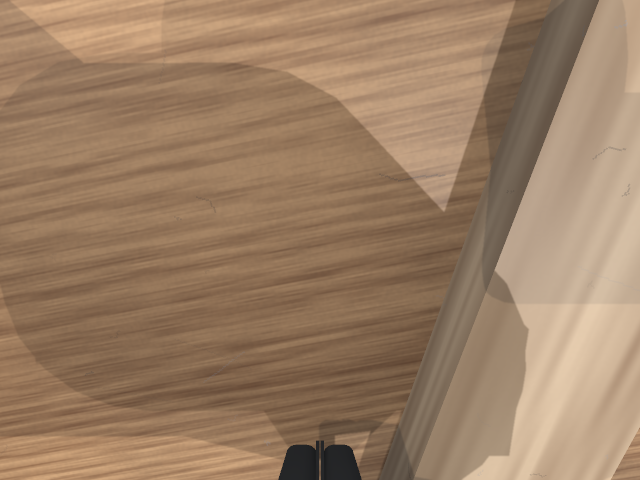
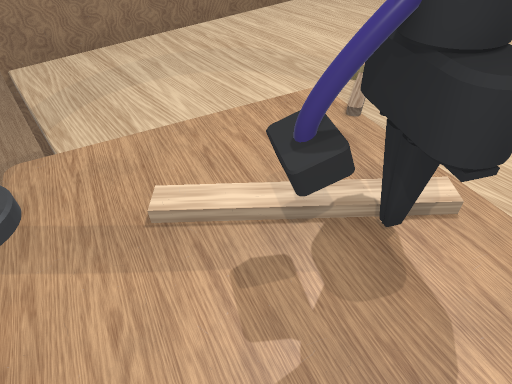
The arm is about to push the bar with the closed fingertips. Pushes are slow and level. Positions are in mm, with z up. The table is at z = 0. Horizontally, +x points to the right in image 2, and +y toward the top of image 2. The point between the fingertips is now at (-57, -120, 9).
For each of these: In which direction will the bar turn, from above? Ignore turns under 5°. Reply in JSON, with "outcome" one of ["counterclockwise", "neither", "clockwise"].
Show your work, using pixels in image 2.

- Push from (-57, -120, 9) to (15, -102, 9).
Center of mass: (302, 199)
Path: (389, 221) to (466, 204)
Looking along the push, its line passes 47 mm right of the center of mass.
The fingertip meets that side 76° from head-on, so it slides along it, and the force ends up near the center of mass.
Answer: {"outcome": "neither"}
